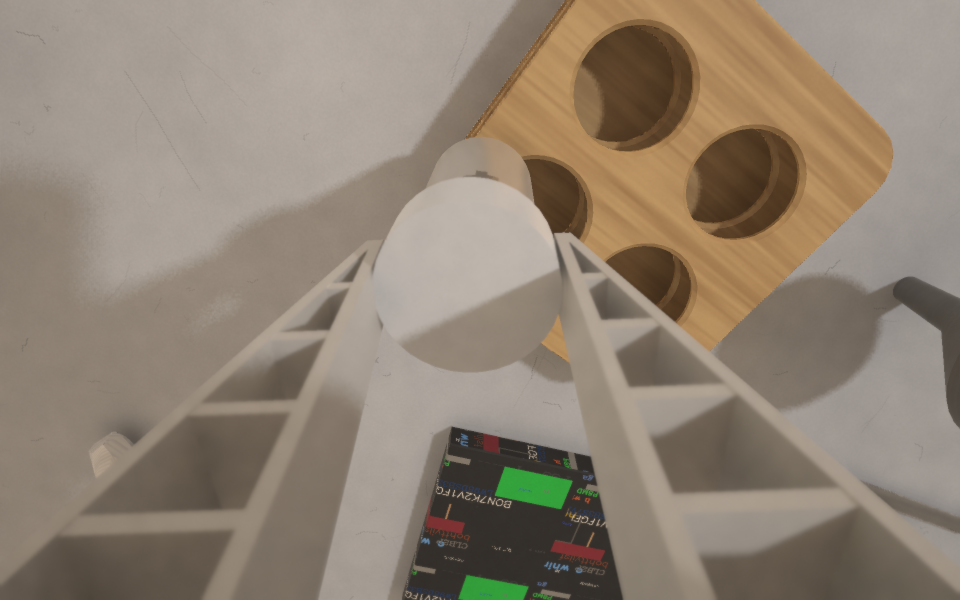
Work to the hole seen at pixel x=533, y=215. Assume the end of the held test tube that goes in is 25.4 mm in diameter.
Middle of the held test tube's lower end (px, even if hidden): [481, 186]
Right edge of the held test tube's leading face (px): [526, 187]
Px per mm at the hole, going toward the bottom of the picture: 3.7
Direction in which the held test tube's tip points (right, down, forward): [0.03, -0.45, 0.89]
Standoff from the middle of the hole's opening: 2 mm
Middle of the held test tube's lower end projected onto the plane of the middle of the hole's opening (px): [481, 185]
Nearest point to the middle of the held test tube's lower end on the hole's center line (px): [533, 217]
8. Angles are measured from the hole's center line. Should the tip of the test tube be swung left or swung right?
It should be swung left.
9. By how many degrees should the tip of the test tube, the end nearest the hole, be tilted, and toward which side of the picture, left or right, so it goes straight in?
2° to the left
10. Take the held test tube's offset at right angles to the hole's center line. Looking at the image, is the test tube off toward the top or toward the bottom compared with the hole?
It's off toward the top of the image.
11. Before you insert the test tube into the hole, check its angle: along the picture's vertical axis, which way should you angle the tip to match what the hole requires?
Down
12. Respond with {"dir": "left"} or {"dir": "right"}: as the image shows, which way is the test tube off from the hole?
{"dir": "left"}
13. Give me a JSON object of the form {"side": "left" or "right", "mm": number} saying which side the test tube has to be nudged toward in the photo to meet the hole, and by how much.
{"side": "right", "mm": 14}
